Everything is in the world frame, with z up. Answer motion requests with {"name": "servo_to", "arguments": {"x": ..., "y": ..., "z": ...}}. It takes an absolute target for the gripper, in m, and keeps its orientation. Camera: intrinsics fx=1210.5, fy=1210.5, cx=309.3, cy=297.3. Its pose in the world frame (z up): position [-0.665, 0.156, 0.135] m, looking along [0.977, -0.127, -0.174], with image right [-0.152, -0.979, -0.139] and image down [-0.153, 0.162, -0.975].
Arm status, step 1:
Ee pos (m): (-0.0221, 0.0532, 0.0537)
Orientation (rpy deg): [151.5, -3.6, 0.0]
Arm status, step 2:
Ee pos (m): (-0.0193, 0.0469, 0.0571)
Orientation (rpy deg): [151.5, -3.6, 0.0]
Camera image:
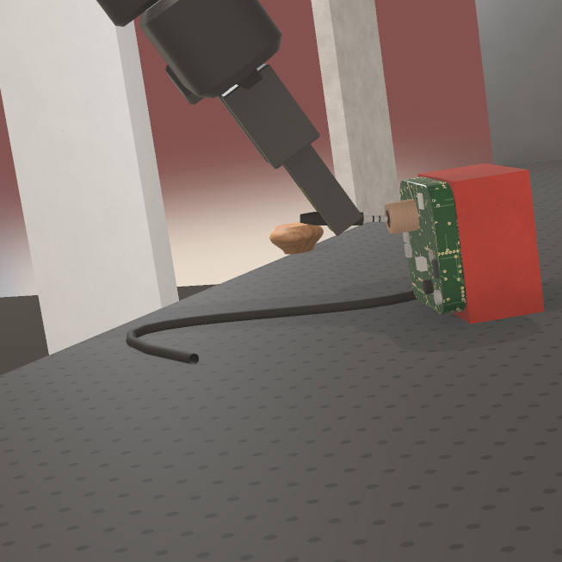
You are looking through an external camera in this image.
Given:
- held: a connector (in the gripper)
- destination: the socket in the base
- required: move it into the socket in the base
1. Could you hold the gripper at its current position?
{"name": "servo_to", "arguments": {"x": -0.0193, "y": 0.0469, "z": 0.0571}}
